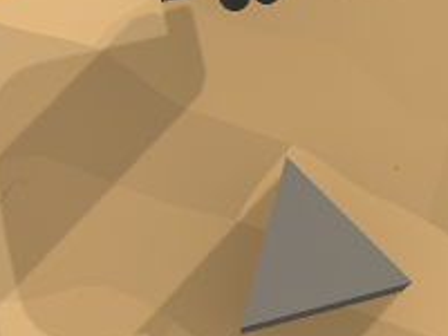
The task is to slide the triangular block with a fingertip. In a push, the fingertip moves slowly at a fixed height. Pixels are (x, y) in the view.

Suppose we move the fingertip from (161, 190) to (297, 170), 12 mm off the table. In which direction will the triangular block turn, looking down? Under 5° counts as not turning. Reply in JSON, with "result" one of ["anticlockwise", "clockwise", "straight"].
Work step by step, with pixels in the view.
In the view, it goes mostly right.
The center of mass is at (310, 260).
The push's line passes above the center of mass.
Pushing right, above the center of mass, turns it clockwise.
Answer: {"result": "clockwise"}
